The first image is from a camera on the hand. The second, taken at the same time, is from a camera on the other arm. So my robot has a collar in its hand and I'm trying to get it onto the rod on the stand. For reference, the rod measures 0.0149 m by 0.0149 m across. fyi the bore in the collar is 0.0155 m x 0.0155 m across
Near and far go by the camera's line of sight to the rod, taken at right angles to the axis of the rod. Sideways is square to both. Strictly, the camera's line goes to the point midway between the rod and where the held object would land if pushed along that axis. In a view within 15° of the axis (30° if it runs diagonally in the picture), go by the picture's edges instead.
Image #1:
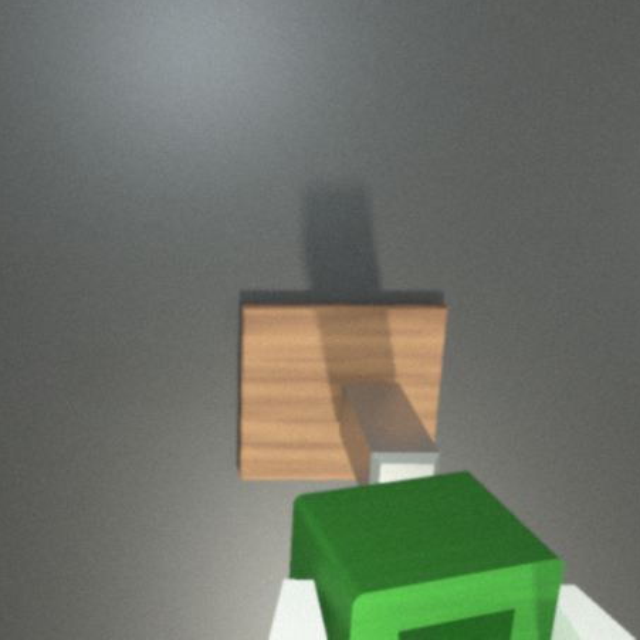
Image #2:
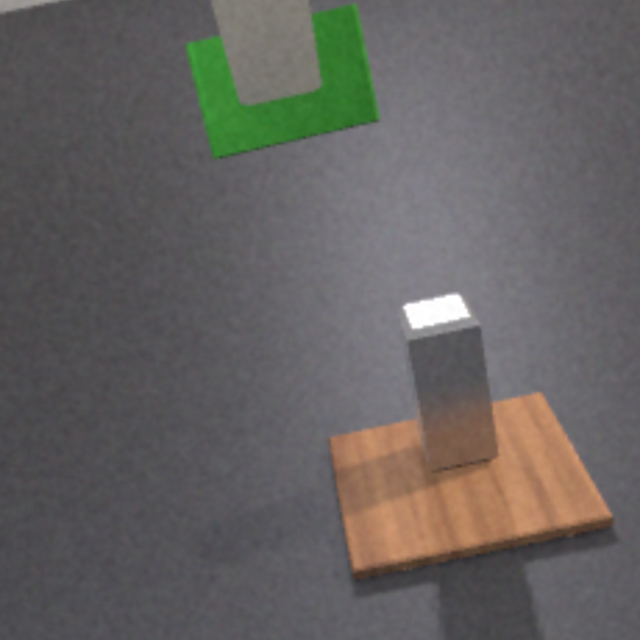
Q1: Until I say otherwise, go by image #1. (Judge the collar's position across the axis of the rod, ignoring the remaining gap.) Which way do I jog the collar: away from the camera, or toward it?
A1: away
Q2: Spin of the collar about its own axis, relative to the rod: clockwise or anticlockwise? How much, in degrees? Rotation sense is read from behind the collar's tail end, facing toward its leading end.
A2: clockwise, 1 deg
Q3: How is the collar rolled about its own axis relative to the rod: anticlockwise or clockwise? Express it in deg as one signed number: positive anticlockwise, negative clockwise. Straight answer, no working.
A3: -1
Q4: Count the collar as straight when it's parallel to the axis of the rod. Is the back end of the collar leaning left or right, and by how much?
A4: Right, 13°
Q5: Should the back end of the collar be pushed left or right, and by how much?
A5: Left, 13°
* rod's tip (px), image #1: [405, 487]
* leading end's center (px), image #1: [377, 564]
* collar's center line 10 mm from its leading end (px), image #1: [414, 618]
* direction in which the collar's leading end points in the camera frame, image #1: [-0.23, -0.23, 0.95]
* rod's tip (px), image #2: [436, 310]
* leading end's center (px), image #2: [297, 139]
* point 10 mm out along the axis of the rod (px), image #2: [428, 266]
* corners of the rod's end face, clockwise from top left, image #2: [404, 306], [457, 294], [468, 315], [413, 327]
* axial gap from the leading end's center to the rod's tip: 46.0 mm
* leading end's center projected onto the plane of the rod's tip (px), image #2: [346, 373]
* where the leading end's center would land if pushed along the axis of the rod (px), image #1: [321, 401]
